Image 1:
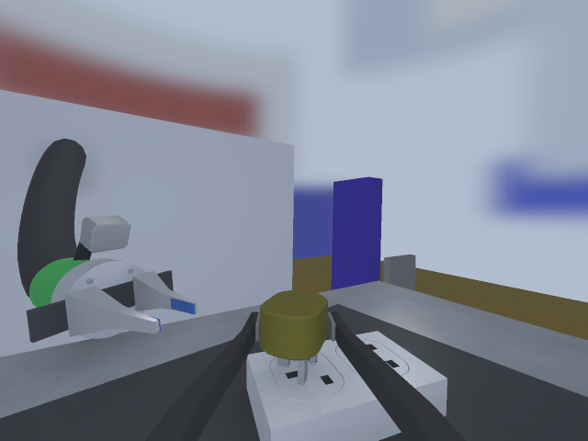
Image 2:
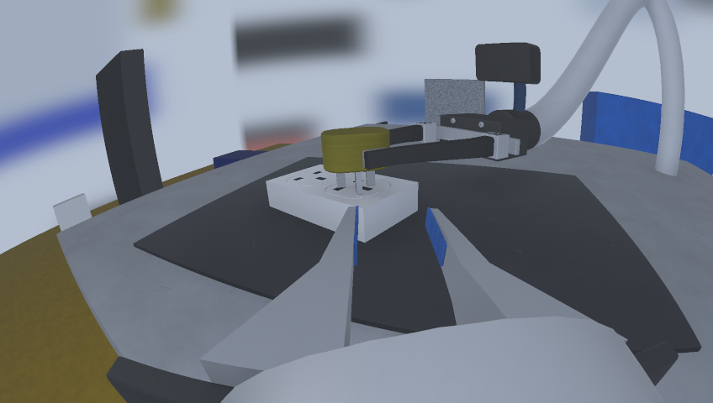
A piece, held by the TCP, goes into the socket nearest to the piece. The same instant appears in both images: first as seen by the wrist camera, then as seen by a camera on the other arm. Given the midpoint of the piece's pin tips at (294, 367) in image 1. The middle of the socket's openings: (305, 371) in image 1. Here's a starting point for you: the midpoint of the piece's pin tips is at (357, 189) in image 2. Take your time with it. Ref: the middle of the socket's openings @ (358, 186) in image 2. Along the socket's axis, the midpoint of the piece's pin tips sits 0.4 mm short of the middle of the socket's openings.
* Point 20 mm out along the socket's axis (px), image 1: (305, 340)
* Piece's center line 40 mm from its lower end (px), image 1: (295, 305)
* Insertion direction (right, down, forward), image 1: [-0.02, 1.00, 0.03]
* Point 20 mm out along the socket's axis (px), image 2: (356, 160)
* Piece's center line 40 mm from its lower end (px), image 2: (354, 134)
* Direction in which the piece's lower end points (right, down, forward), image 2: [0.05, 0.93, 0.37]
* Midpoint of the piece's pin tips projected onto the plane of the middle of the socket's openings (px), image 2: (357, 190)
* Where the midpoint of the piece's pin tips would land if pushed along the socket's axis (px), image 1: (294, 367)
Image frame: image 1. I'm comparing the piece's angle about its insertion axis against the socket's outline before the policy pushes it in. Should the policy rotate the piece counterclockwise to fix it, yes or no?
Yes.
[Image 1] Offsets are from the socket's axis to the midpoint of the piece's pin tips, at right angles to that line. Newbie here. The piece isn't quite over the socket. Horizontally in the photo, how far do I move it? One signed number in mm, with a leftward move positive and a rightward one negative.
-6.9 mm
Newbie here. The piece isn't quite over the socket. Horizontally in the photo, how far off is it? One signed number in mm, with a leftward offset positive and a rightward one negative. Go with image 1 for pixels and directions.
+6.9 mm
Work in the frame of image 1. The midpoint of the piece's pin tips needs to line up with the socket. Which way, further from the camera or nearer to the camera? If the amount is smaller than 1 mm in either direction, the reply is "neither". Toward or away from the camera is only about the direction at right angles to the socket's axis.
Nearer
